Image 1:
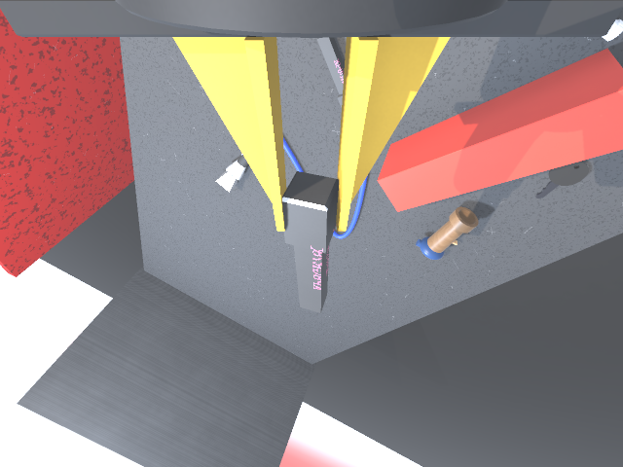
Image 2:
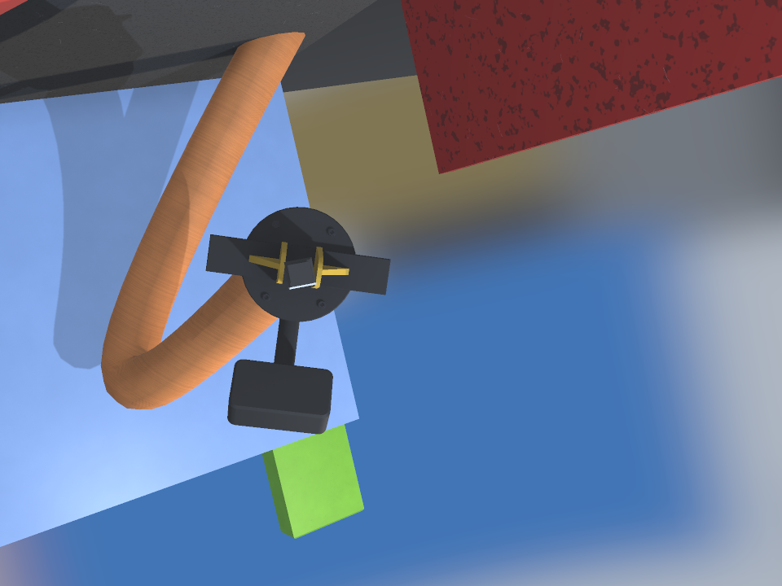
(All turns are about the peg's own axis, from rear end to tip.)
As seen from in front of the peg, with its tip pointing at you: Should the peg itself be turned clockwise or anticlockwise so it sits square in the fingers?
Clockwise
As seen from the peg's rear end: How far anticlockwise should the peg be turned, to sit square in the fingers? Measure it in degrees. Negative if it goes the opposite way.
18.3
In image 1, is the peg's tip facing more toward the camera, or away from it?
Away
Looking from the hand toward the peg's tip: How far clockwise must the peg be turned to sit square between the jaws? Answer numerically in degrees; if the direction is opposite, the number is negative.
-18.3
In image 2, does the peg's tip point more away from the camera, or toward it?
Toward
